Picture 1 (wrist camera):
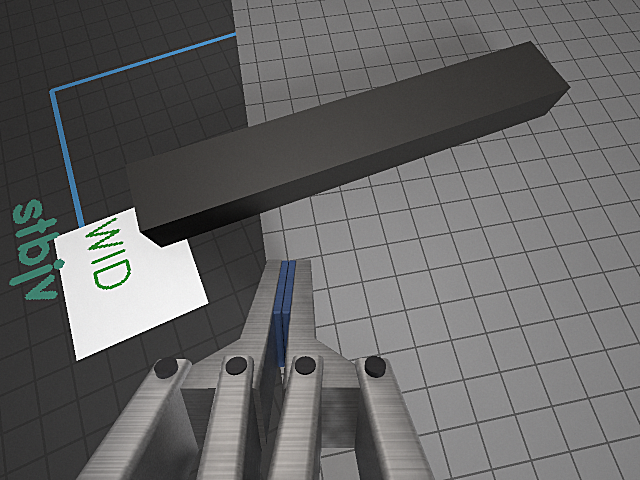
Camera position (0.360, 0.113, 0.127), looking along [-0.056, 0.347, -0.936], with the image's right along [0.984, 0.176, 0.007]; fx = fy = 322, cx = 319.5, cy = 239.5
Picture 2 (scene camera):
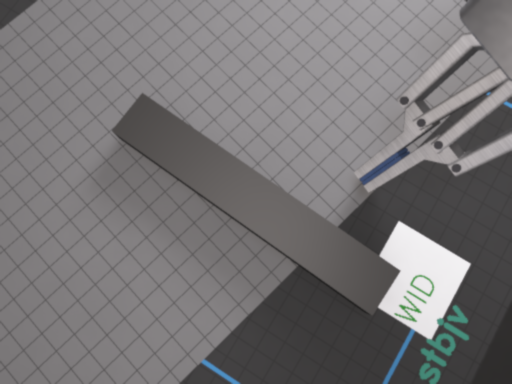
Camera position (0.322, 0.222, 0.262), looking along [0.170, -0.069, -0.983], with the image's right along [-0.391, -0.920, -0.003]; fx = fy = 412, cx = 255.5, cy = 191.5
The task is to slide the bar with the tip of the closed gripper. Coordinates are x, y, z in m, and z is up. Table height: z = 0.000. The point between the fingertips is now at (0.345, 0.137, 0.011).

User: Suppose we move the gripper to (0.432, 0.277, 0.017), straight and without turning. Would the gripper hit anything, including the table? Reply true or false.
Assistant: true
